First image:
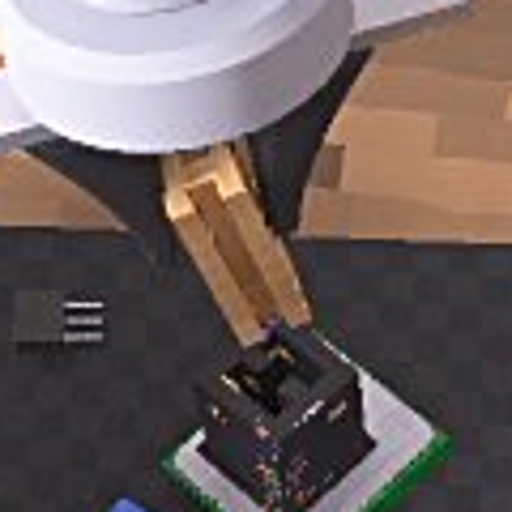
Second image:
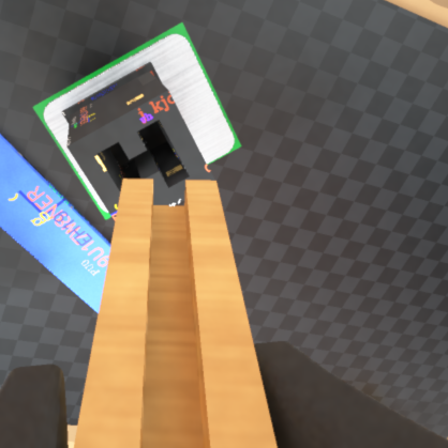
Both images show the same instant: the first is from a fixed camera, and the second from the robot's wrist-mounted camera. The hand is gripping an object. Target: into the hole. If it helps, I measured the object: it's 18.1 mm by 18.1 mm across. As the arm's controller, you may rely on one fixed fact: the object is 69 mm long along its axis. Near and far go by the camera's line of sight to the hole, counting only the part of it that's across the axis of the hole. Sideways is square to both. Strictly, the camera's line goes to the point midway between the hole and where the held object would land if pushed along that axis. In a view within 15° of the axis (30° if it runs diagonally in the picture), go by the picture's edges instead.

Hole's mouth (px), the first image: (275, 373)

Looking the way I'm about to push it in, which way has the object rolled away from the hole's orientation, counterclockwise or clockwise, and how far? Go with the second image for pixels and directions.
Clockwise, 28°.
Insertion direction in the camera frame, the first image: [0.11, 0.64, 0.76]

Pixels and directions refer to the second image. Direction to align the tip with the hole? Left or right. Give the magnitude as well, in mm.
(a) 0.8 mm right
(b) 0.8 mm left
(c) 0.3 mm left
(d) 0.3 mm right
b

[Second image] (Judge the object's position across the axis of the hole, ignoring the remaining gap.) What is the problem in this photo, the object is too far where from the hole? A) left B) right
B
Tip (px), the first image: (267, 303)
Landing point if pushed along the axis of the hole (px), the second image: (147, 164)

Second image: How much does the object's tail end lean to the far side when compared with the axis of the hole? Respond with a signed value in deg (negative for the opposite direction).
2

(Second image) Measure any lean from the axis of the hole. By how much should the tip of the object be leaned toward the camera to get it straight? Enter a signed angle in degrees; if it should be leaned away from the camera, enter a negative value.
-2°
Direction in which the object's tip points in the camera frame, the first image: [0.25, 0.51, 0.83]

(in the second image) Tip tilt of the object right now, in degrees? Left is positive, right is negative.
-12°

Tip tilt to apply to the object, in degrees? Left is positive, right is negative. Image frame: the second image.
+12°
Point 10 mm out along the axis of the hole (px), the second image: (149, 179)
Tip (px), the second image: (168, 216)
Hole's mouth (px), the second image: (144, 165)
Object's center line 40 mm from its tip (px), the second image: (171, 398)
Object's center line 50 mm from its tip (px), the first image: (217, 209)
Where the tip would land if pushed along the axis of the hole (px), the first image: (278, 372)
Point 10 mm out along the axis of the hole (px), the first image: (272, 352)
